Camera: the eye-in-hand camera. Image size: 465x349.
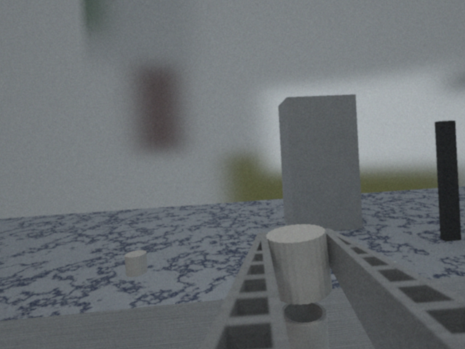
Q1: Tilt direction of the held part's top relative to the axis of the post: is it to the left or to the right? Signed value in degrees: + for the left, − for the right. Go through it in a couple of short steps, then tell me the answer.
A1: Lower end at [302, 288]
20 mm back along its center line: [296, 242]
If it were straight, that would be at [299, 242]
The difference has a component of 3.2 px to the left
At about 2.32 px/mm, that's 3.2 / 2.32 = 1.4 mm
Its top leans asin(1.4 / 20) = 4° that way, so its lower end points to the right
Final answer: +4
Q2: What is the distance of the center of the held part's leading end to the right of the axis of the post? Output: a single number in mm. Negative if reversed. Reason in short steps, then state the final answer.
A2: Lower end at [302, 288], post at [303, 311]
Gap along the axis ≈ 10.1 mm
Pushed straight on, it lands at [303, 311]
Its miss has a component of 0.1 px to the right
Scale that way ≈ 2.32 px/mm
Offset = 0.1 / 2.32 = 0.0 mm
Final answer: 0.0
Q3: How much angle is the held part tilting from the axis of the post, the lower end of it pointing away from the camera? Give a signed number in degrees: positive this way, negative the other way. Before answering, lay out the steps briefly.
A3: Lower end at [302, 288]
20 mm back along its center line: [296, 242]
If it were straight, that would be at [299, 242]
The difference has a component of 0.2 px nearer to the camera
At about 0.75 px/mm, that's 0.2 / 0.75 = 0.3 mm
Its top leans asin(0.3 / 20) = 1° that way, so its lower end points further from the camera
Final answer: +1
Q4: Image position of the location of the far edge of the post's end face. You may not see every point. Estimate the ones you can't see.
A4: [302, 299]
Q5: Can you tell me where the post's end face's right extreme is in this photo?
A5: [326, 311]
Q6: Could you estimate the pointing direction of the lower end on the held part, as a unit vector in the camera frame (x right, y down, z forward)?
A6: [0.12, 0.99, 0.01]
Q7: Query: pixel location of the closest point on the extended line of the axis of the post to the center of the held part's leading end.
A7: [302, 288]
